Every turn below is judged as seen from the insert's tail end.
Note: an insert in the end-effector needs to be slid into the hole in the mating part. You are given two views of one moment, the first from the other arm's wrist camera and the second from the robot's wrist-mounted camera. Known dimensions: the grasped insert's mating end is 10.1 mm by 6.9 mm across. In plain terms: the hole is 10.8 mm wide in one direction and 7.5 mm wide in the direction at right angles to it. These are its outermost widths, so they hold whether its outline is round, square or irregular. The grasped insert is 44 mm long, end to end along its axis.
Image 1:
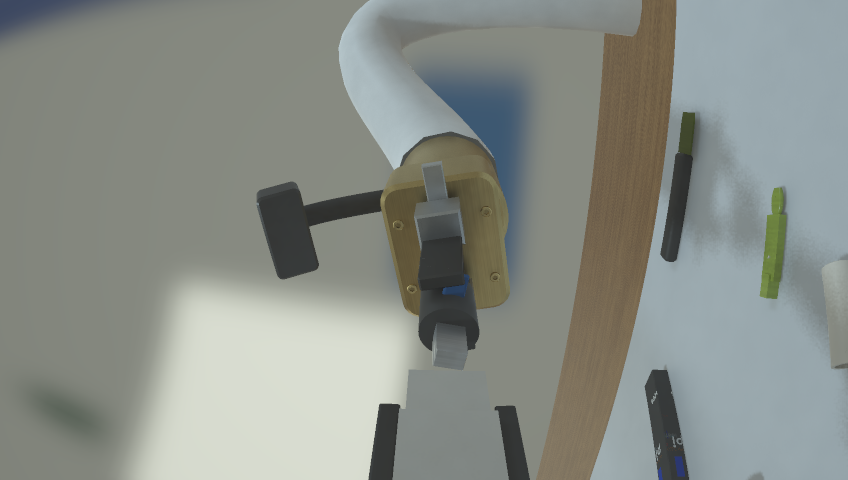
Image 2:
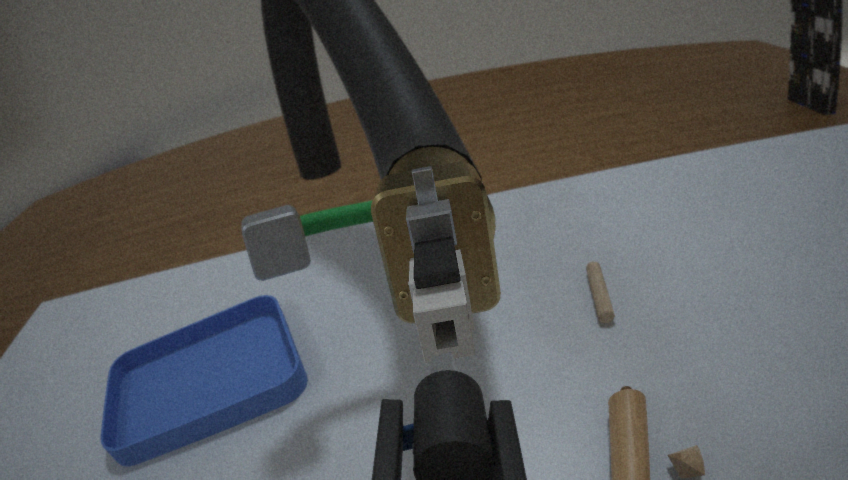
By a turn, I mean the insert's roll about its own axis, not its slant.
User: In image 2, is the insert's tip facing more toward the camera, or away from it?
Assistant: away
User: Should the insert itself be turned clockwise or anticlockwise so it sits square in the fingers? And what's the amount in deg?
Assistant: clockwise, 21°
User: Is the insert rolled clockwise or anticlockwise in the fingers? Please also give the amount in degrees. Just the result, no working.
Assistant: anticlockwise, 21°
